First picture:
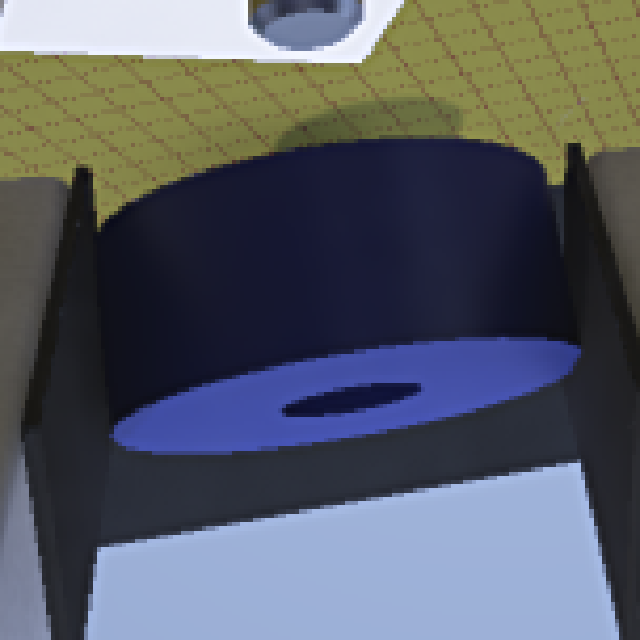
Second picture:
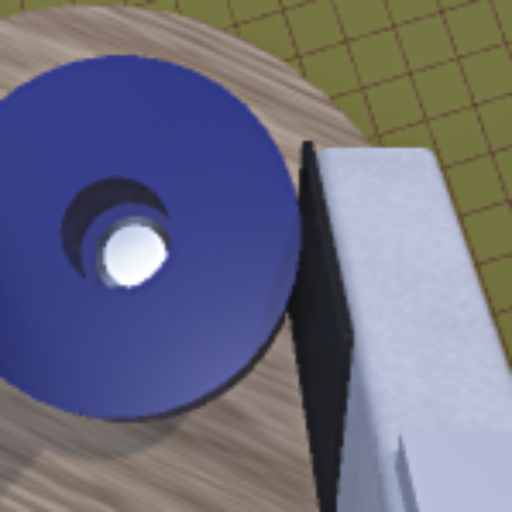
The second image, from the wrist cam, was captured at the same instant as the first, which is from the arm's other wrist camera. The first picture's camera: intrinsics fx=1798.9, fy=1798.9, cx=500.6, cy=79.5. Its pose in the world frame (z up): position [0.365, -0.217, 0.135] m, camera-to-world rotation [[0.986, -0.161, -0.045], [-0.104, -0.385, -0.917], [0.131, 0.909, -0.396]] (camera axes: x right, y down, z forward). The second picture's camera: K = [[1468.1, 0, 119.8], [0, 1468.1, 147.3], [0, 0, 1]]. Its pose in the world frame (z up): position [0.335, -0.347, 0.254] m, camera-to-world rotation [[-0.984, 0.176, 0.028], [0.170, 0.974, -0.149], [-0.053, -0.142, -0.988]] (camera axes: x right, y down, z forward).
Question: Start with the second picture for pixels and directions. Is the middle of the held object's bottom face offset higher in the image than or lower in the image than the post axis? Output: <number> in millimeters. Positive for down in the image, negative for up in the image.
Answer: 0.9

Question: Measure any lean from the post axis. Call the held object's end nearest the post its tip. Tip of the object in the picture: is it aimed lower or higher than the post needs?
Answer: lower

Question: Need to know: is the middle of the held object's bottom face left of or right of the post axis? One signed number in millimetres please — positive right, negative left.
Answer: 0.3

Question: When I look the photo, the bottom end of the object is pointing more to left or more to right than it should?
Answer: right
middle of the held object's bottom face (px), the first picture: (323, 213)
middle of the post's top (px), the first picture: (308, 31)
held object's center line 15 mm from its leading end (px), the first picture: (349, 386)
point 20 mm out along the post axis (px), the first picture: (329, 241)
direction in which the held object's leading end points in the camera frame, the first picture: [-0.18, -0.93, 0.33]
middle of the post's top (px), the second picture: (135, 256)
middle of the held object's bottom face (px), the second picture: (131, 253)
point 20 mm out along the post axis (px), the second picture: (127, 244)
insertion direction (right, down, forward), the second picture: [0.05, 0.14, 0.99]
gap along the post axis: 17.7 mm
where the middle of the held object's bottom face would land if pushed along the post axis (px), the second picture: (137, 263)
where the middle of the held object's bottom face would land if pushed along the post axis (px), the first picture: (305, 27)

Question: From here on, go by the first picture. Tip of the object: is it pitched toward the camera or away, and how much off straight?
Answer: Toward, 4°
